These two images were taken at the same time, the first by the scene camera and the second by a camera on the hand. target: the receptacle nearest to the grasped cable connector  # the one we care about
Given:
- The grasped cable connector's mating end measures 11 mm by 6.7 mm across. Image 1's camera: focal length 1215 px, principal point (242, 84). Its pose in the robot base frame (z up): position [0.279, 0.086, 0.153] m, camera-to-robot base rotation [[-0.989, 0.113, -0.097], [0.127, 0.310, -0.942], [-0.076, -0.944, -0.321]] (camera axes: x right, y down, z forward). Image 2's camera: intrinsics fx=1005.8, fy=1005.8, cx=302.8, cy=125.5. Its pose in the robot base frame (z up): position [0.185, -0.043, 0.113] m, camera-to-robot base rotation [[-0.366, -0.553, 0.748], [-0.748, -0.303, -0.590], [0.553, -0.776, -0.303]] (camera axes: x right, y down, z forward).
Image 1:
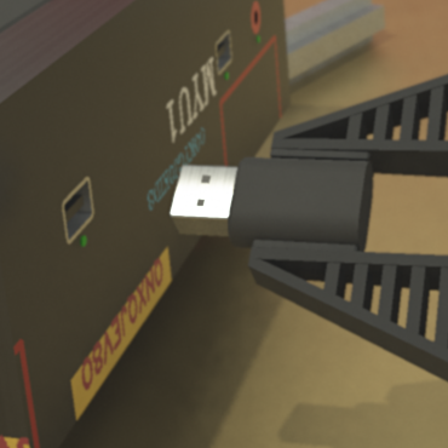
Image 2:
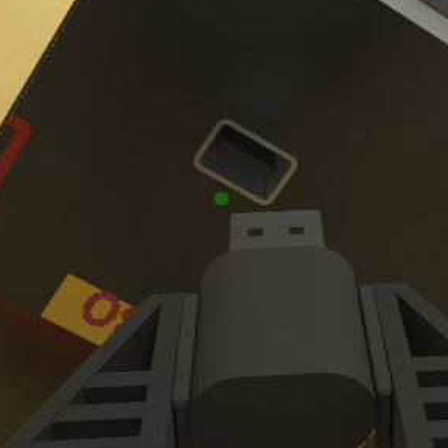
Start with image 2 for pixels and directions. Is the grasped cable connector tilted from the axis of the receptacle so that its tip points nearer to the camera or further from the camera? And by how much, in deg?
0.0 degrees
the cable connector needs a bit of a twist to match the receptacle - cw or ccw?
cw
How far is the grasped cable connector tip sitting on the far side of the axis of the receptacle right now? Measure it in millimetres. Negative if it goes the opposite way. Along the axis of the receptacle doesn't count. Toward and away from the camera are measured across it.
1.0
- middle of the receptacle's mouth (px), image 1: (78, 209)
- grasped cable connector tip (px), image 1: (180, 199)
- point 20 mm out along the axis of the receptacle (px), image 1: (180, 214)
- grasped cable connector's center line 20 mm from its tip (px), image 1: (286, 204)
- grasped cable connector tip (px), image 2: (276, 234)
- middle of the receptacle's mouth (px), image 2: (245, 162)
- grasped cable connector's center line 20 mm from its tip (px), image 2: (280, 328)
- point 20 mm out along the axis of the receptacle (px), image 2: (244, 233)
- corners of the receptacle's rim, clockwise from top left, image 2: (224, 122), (293, 162), (266, 201), (196, 162)
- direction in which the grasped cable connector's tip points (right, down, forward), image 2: [-0.05, -0.39, 0.92]
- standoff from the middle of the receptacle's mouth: 18.8 mm
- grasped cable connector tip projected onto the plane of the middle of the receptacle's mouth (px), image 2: (273, 168)
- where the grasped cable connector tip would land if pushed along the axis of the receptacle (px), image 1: (85, 194)
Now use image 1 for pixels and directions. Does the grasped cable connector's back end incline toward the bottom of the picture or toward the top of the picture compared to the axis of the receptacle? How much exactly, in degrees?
0.0 degrees
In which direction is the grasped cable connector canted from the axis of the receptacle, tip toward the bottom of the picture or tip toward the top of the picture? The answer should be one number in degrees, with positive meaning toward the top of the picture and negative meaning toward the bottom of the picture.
0.0
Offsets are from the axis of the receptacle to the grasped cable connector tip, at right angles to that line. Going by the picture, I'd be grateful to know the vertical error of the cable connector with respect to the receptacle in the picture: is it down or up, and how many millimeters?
Up, 2.8 mm
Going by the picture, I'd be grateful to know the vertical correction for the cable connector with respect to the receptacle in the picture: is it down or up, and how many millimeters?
Down, 2.8 mm
